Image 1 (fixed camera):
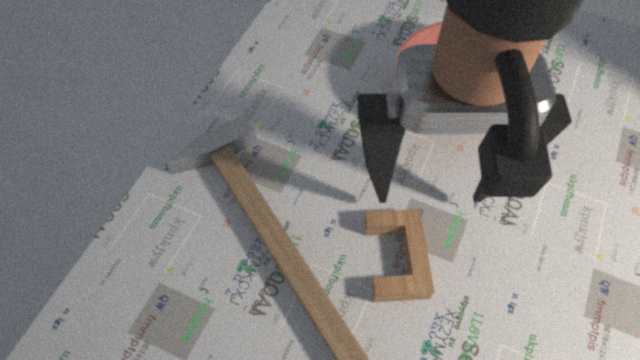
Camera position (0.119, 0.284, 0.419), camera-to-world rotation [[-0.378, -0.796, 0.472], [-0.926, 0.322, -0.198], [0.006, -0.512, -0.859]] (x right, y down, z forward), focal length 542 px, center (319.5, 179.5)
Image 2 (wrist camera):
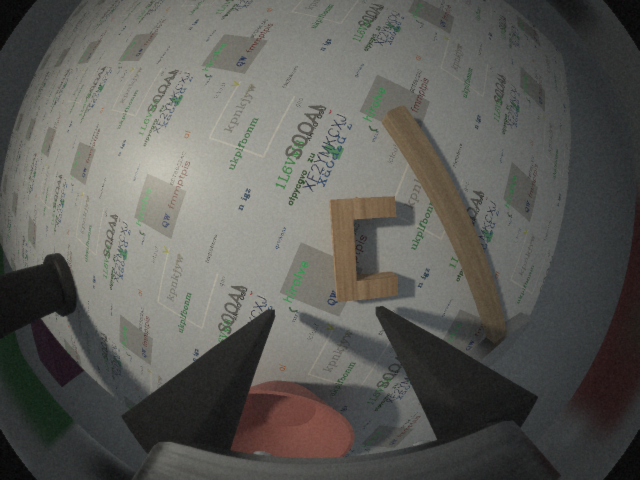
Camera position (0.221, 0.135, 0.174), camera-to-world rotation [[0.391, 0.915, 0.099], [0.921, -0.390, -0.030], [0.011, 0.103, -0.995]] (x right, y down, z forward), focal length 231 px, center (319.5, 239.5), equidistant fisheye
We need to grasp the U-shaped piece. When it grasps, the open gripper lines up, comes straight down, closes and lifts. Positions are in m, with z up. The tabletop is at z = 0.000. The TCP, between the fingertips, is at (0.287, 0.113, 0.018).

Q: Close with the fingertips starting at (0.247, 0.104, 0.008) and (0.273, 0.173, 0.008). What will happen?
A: It's held firmly, and lifts cleanly.
